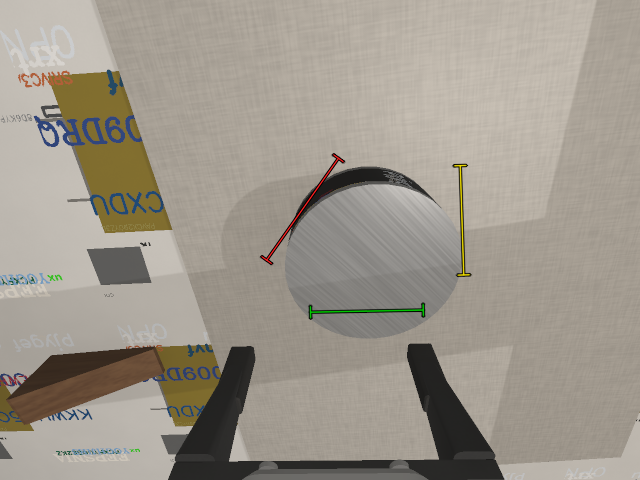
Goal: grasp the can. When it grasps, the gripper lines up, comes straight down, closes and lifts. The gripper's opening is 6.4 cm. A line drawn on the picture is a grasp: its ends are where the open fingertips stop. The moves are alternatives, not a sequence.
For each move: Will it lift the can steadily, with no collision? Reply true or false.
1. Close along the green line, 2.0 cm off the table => false
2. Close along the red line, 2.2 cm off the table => false
